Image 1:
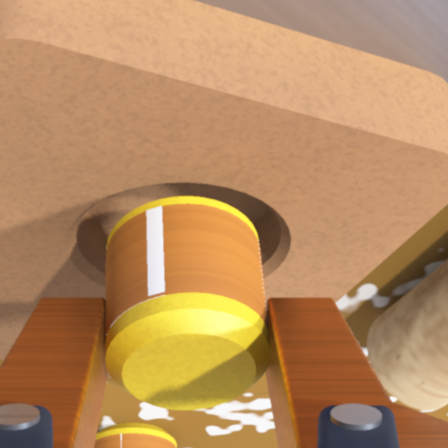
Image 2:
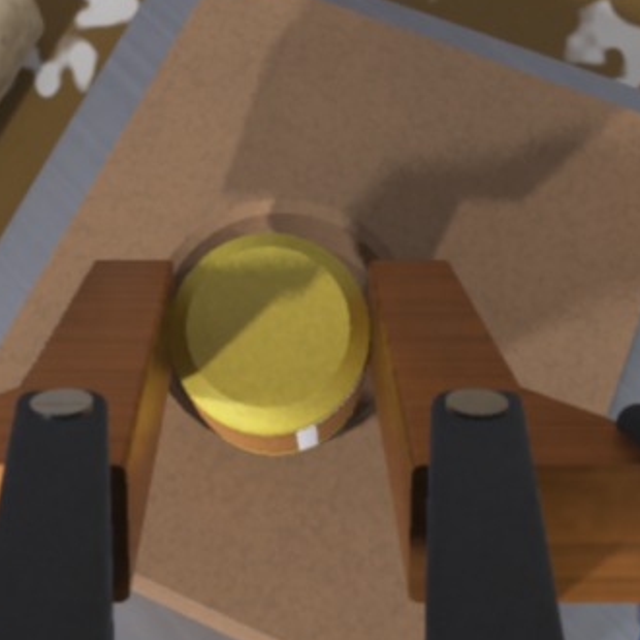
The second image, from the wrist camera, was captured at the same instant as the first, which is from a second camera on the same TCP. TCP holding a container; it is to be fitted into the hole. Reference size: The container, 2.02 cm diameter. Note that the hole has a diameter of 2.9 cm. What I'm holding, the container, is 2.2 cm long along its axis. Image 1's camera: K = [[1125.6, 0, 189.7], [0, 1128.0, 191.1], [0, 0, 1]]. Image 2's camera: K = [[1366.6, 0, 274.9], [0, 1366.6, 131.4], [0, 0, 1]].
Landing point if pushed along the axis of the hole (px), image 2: (277, 374)
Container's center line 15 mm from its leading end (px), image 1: (186, 327)
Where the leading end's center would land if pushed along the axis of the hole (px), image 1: (181, 219)
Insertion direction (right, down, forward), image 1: [-0.02, -0.83, 0.56]

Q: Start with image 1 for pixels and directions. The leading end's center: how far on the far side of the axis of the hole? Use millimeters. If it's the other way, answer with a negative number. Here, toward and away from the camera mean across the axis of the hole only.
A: -7

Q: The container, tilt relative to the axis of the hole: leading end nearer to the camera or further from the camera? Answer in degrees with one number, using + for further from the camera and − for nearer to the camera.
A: 9
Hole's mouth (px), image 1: (178, 246)
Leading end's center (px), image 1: (182, 237)
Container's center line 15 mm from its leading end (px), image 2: (270, 339)
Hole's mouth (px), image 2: (281, 318)
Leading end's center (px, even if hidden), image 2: (276, 366)
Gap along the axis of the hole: 3 mm

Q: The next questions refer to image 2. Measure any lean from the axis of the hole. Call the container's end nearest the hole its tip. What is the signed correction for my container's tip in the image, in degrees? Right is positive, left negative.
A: -2°

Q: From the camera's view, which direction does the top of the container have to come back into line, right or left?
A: Right
